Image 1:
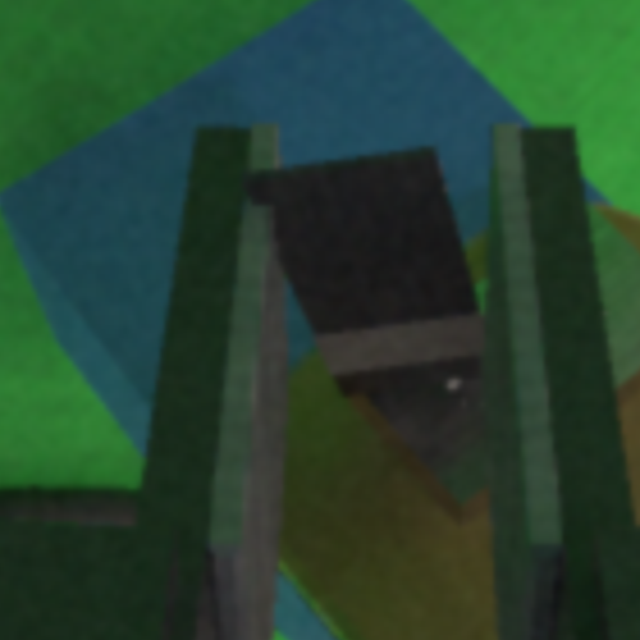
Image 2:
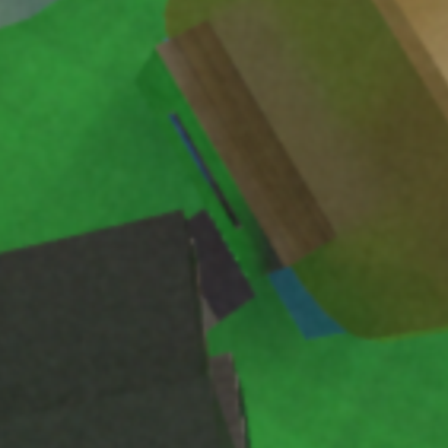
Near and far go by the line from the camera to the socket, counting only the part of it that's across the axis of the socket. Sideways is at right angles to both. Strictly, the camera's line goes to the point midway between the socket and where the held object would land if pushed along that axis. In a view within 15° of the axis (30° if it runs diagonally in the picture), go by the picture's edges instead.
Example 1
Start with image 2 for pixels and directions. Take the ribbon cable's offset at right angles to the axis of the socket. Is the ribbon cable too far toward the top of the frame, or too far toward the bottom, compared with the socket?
Too far toward the bottom
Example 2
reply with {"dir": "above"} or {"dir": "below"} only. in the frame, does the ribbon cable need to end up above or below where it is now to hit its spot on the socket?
{"dir": "above"}
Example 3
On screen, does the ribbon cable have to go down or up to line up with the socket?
Up
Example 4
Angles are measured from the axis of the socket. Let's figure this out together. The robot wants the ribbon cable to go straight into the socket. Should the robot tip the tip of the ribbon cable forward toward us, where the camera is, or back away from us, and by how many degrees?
Back away from us, 4.8 degrees.
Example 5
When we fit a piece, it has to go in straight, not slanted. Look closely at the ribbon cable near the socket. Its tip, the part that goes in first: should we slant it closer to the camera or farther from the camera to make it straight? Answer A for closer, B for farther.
B
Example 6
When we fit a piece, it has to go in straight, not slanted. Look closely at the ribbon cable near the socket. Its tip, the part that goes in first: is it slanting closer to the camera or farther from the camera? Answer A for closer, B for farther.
A
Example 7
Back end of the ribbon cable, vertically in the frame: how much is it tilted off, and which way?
5.7°, down
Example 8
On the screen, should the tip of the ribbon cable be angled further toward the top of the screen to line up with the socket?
No
